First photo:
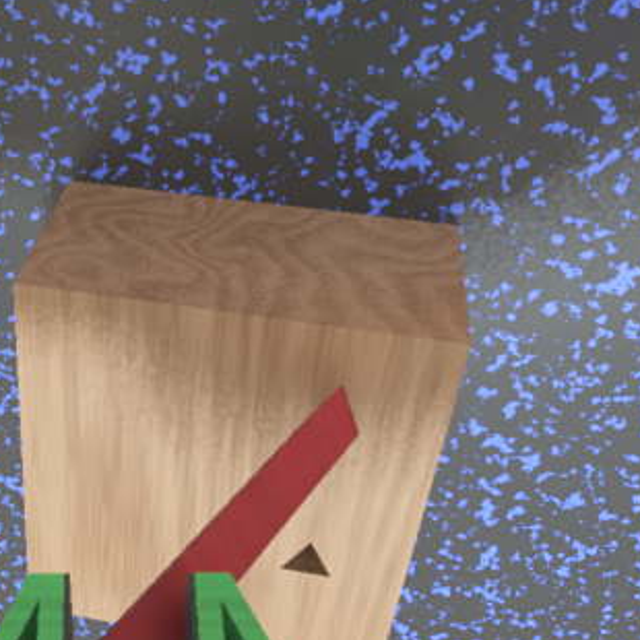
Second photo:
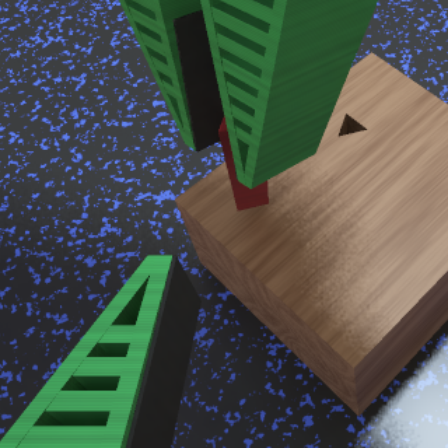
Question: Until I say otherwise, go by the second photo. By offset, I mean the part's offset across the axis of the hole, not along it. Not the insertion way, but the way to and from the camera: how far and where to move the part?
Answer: 23.8 mm farther from the camera
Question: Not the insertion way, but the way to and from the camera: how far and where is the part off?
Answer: 23.8 mm too close to the camera
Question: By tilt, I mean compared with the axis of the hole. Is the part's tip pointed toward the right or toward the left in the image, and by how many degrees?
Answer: Toward the left, 4°
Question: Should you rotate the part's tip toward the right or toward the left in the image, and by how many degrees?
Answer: Toward the right, 4°
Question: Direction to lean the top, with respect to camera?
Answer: Away from the camera.
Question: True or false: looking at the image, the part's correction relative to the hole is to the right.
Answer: True
